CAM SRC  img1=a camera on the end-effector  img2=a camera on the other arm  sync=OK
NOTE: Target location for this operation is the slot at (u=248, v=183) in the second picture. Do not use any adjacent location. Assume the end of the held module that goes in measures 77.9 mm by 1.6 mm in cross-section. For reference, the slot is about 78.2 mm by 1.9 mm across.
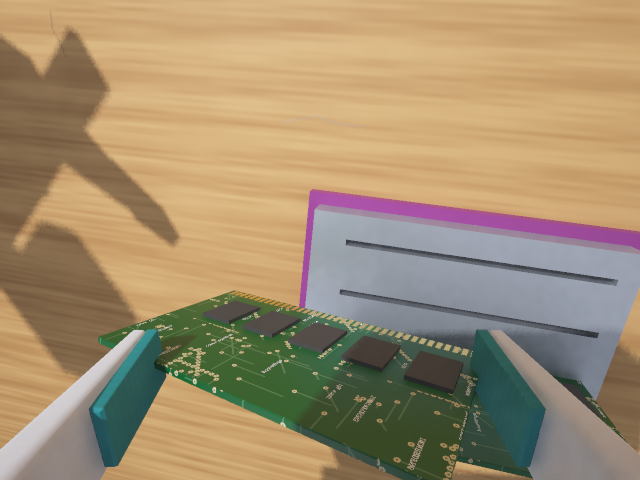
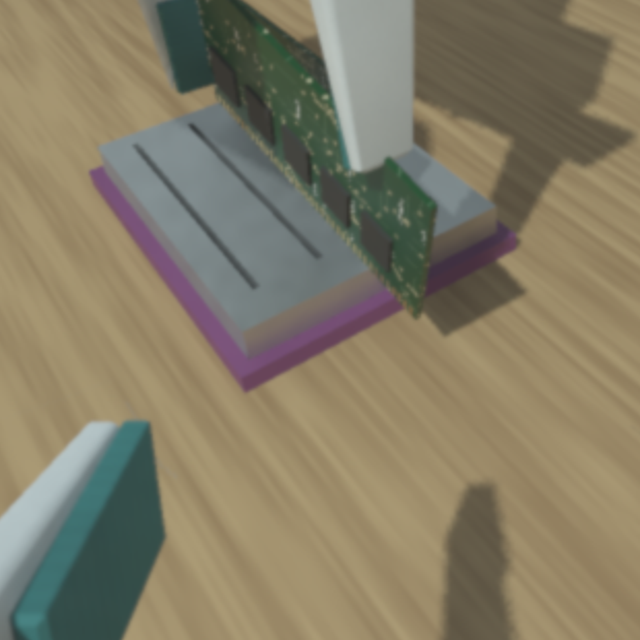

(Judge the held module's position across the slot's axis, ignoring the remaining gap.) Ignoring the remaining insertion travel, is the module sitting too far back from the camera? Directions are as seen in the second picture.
No.
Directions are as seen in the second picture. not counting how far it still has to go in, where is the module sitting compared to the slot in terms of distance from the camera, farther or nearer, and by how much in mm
nearer, 34.6 mm
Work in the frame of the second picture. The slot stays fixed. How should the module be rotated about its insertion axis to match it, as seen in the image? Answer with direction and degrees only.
clockwise 5 degrees
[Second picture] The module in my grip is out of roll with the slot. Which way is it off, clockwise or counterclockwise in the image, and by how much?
Counterclockwise, by 5°.
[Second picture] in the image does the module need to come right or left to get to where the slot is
left
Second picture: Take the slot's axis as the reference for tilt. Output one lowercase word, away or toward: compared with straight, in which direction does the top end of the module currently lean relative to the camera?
toward
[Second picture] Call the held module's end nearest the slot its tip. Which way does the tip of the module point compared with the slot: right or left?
Left
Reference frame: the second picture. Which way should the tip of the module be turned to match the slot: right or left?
Right
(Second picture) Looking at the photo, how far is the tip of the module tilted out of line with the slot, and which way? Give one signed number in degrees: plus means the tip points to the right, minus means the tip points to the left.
-2°
